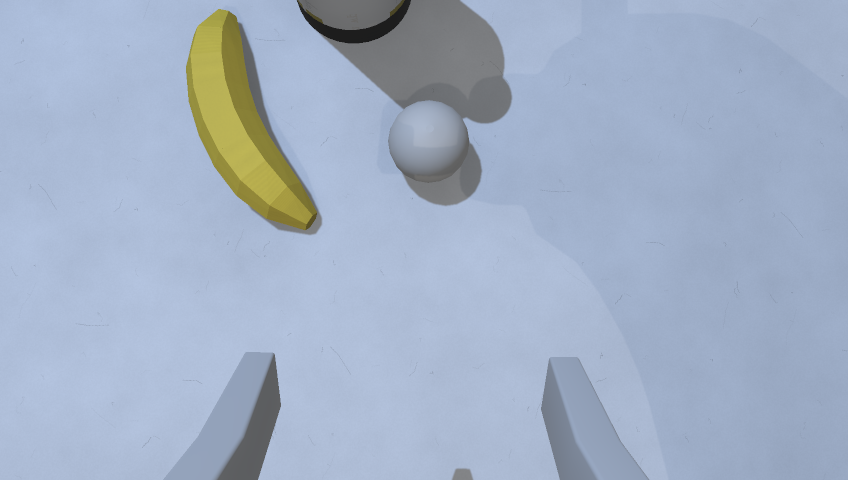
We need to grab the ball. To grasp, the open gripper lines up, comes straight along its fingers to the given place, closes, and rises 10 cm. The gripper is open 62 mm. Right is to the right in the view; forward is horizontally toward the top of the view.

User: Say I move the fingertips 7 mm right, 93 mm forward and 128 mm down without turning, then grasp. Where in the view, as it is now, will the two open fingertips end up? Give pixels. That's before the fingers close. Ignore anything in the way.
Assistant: (363, 152) and (492, 155)

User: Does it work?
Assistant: No.
